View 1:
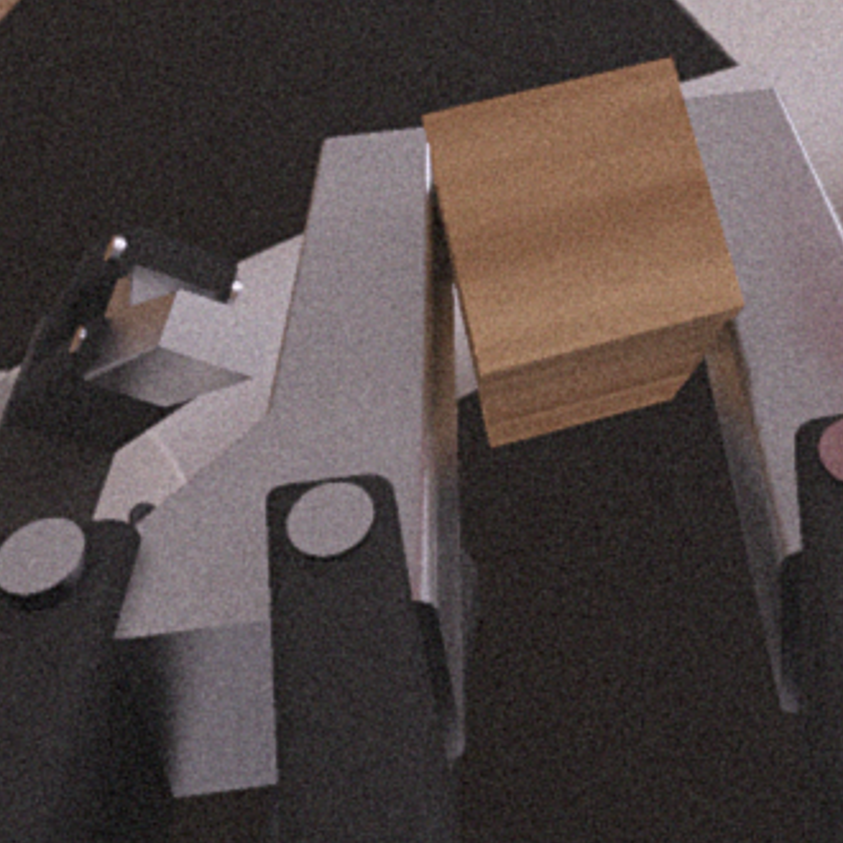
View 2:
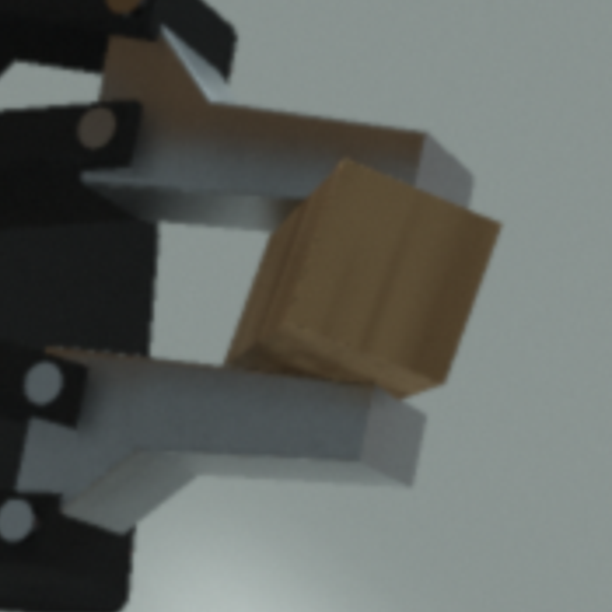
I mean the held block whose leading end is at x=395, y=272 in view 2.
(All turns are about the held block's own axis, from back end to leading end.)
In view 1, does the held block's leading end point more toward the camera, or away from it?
away
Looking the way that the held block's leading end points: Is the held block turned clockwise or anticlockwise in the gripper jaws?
anticlockwise
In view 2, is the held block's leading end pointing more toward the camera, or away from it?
toward
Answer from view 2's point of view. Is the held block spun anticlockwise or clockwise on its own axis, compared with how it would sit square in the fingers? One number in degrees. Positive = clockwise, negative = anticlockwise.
+8
